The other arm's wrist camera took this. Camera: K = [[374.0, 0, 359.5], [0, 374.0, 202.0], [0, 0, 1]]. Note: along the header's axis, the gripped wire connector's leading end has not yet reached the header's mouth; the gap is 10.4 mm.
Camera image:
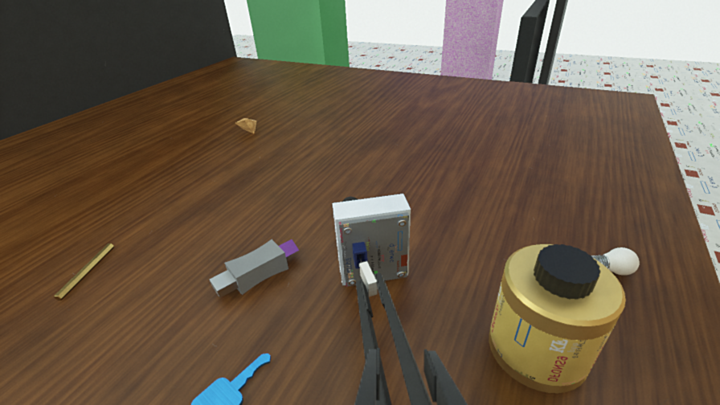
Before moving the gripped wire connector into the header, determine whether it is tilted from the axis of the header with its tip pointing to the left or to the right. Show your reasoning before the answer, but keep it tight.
Tip at [363, 267]
10 mm back along its center line: [368, 278]
If it were straight, that would be at [365, 278]
The difference has a component of 2.0 px to the right
At about 1.46 px/mm, that's 2.0 / 1.46 = 1.4 mm
Its back end leans asin(1.4 / 10) = 8° that way, so its tip points to the left
Answer: left
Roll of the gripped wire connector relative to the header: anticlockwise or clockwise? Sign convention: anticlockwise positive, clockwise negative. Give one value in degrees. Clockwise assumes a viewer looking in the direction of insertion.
+1
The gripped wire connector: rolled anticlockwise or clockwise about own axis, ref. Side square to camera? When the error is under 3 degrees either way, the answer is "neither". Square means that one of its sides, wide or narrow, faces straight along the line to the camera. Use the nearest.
clockwise
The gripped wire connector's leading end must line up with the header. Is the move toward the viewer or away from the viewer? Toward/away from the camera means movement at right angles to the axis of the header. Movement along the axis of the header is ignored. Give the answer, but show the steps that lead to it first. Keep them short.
Tip at [363, 267], header at [361, 260]
Gap along the axis ≈ 10.4 mm
Pushed straight in, it lands at [361, 257]
Its miss has a component of 2.2 px toward the viewer
Scale that way ≈ 1.0 px/mm
Offset = 2.2 / 1.0 = 2.2 mm
Answer: away
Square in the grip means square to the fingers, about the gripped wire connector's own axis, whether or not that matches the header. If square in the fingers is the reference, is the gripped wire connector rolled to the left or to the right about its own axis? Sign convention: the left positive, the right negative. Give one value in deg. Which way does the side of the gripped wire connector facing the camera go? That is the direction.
-18
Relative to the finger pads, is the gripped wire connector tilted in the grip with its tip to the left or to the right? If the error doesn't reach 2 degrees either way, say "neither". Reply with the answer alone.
left
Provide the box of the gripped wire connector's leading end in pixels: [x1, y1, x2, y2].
[359, 261, 367, 274]
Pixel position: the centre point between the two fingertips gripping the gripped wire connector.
[370, 280]
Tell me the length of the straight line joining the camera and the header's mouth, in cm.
27.7 cm
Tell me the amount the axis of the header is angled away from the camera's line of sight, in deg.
44 degrees
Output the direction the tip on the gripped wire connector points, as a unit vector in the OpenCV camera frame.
[-0.31, -0.59, 0.75]
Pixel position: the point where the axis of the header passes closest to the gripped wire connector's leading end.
[363, 270]
